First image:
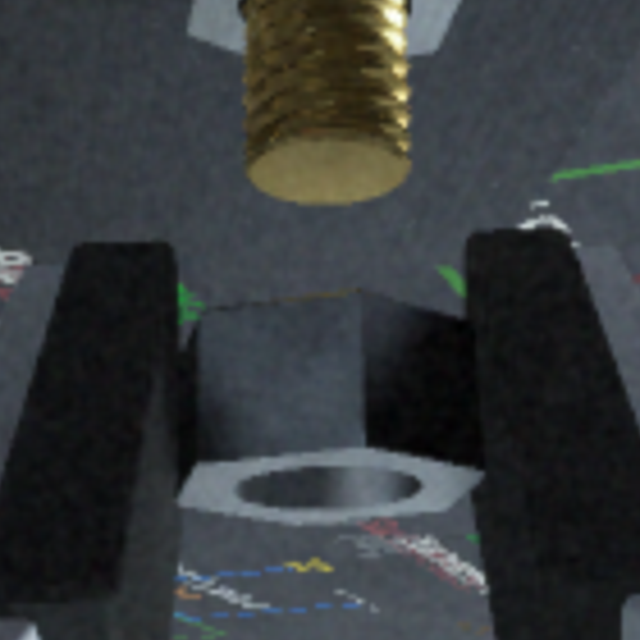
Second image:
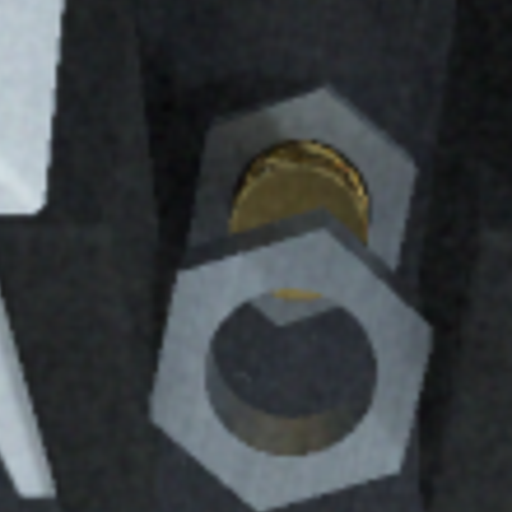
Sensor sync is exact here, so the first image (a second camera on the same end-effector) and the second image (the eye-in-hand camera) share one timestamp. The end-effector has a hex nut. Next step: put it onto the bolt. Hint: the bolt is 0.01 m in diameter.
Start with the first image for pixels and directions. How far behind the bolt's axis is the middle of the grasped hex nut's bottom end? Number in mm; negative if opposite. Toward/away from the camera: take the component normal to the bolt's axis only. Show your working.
Leading end at [325, 339], bolt at [327, 173]
Gap along the axis ≈ 7.9 mm
Pushed straight on, it lands at [324, 212]
Its miss has a component of 38.9 px away from the viewer
Scale that way ≈ 6.71 px/mm
Offset = 38.9 / 6.71 = 5.8 mm
Answer: 5.8
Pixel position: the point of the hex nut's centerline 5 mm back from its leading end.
[327, 426]
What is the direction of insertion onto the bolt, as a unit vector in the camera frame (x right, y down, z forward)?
[-0.02, -0.85, 0.52]
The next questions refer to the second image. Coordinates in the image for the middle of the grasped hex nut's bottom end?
[292, 340]
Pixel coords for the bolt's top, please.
[298, 233]
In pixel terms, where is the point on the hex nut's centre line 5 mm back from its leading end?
[291, 359]
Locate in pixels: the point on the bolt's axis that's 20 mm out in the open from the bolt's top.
[293, 291]
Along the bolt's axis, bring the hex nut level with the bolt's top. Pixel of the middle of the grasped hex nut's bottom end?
[294, 315]
